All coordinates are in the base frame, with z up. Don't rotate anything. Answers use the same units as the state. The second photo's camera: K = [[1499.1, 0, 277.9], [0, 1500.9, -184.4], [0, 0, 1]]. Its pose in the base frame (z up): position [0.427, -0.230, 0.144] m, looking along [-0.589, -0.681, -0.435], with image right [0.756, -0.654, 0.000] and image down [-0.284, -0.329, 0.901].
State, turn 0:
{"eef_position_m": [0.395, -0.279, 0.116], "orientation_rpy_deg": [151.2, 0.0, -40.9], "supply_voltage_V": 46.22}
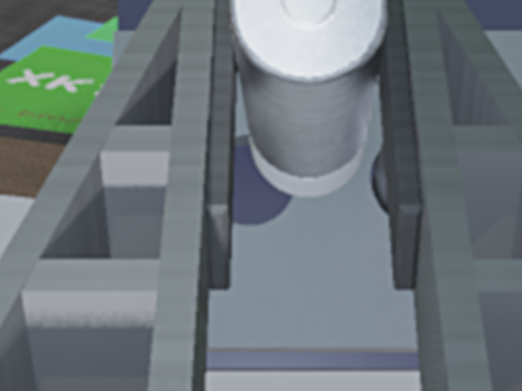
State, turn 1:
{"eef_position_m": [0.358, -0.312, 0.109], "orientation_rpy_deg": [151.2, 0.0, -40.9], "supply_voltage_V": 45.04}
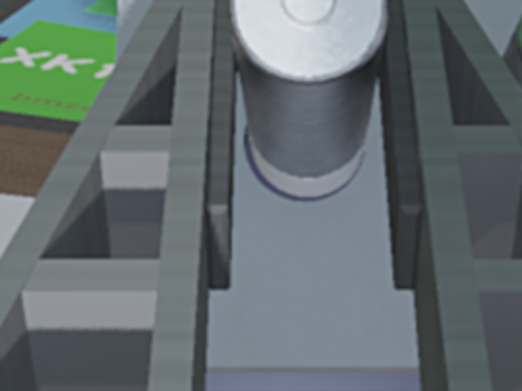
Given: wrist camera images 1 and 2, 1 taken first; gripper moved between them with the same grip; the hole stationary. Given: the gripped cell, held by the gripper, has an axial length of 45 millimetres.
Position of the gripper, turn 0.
[0.395, -0.279, 0.116]
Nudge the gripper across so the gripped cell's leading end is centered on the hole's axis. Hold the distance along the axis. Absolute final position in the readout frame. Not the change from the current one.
[0.358, -0.312, 0.108]
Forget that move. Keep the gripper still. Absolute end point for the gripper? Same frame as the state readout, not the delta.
[0.358, -0.312, 0.109]
